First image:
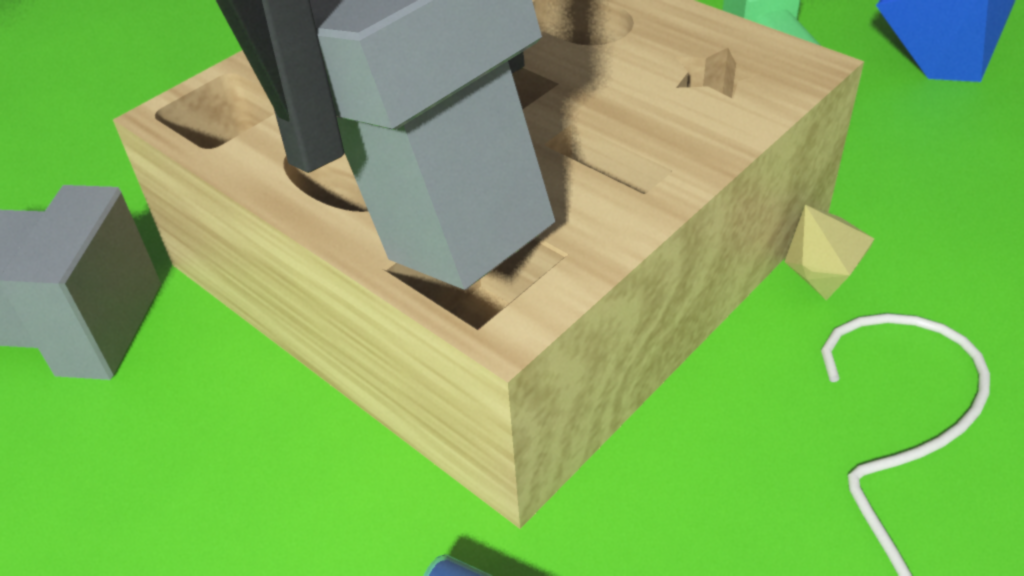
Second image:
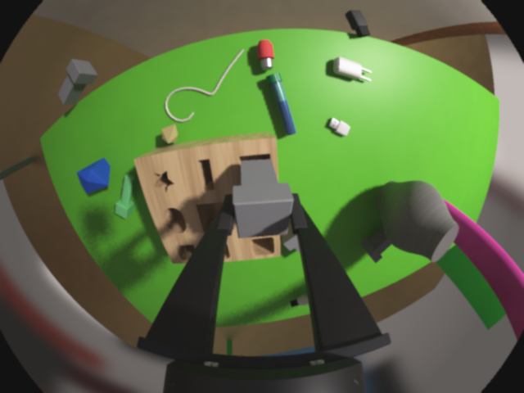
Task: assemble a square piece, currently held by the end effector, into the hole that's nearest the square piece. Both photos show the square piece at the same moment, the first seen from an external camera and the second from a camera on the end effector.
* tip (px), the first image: (471, 244)
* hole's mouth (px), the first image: (475, 261)
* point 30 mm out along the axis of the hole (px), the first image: (464, 159)
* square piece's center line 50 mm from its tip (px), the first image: (399, 40)
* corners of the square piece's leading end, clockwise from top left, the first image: (396, 261), (476, 205), (550, 226), (466, 289)
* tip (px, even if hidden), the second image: (256, 171)
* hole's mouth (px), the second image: (255, 169)
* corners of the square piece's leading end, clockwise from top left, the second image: (241, 161), (270, 159), (269, 181), (243, 183)
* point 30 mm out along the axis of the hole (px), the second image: (257, 180)
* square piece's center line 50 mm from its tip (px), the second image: (261, 210)
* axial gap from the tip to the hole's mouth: 5 mm
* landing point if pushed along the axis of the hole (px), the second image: (255, 170)
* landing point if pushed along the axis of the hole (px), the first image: (473, 261)
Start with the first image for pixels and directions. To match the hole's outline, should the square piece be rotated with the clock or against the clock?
against
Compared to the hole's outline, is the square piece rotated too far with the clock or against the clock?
with
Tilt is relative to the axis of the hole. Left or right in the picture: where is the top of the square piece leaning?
Left
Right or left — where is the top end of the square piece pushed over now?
It is pushed over to the left.
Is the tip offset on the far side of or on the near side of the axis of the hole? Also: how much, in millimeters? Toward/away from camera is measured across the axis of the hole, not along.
0 mm
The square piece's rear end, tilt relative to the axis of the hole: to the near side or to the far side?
far side
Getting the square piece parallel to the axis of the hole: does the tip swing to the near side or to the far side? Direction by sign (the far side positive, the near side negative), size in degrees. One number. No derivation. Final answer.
+13
